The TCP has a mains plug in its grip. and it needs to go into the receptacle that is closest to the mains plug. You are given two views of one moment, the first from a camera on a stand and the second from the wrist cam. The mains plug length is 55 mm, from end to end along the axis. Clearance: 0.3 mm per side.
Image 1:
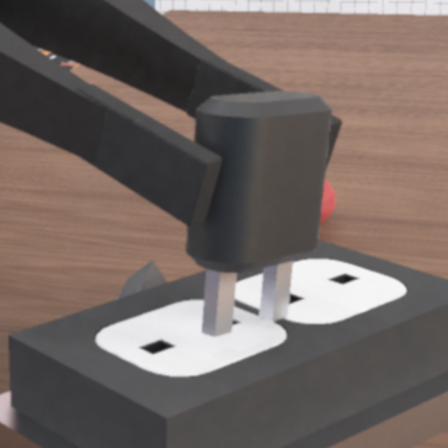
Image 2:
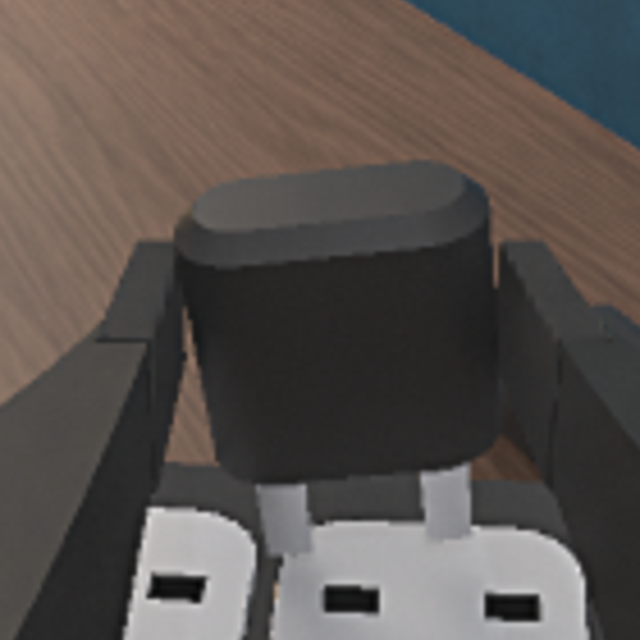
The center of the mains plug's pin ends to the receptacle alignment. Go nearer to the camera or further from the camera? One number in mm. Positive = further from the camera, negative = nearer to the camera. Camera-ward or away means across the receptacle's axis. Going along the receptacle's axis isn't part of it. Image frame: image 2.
-9.2

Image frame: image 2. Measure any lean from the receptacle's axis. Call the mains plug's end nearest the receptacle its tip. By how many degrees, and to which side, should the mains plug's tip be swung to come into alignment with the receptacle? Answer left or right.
7 degrees, left

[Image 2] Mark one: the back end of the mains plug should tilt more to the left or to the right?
right

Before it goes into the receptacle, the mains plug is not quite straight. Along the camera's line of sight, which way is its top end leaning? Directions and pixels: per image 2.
Toward the camera

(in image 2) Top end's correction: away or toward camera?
away

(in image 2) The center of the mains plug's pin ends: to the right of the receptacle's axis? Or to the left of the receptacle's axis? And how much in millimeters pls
Left, 9.1 mm

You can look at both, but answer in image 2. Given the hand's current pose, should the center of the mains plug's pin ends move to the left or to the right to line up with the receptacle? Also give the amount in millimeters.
Right, 9.1 mm

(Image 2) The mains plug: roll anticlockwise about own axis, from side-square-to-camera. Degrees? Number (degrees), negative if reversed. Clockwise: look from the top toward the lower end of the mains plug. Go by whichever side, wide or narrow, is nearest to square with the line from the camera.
-2

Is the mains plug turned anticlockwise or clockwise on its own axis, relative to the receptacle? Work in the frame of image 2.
Anticlockwise

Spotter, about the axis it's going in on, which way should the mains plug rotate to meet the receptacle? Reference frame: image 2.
Clockwise
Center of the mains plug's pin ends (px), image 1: (245, 326)
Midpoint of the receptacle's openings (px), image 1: (190, 334)
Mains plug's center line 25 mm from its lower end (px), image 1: (254, 225)
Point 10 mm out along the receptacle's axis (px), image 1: (191, 296)
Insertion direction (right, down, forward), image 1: [0.05, 0.94, 0.33]
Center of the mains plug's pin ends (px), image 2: (369, 540)
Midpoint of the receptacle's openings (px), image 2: (432, 603)
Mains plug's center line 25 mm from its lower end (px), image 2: (352, 399)
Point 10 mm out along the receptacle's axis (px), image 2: (436, 548)
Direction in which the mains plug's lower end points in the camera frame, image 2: [0.12, 0.84, 0.53]
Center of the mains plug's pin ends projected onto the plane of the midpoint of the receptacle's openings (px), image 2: (369, 554)
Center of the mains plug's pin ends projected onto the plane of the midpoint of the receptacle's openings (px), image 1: (245, 336)
